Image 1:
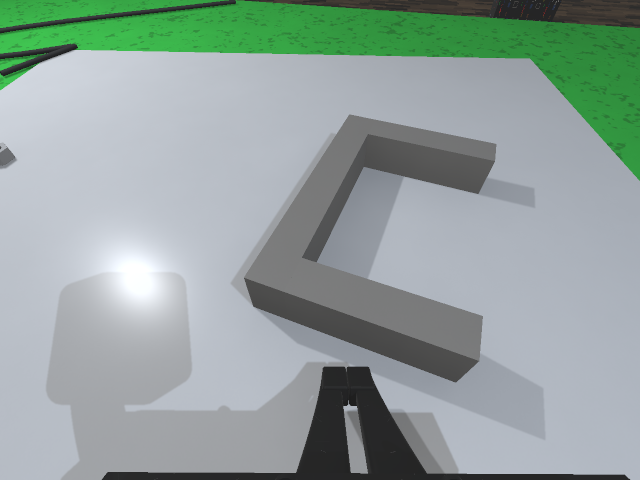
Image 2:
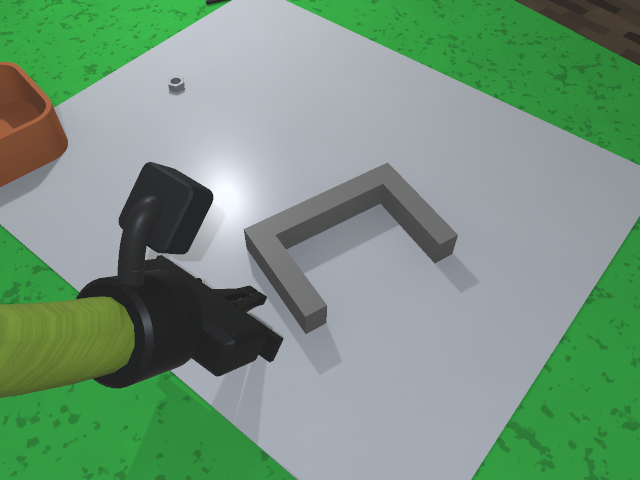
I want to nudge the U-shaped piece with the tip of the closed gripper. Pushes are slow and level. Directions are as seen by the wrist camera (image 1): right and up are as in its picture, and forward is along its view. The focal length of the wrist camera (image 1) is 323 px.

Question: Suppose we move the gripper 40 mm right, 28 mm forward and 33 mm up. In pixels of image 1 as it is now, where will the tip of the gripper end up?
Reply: [424, 281]

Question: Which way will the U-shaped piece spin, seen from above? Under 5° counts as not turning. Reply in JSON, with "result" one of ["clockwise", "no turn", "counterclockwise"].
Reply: {"result": "counterclockwise"}
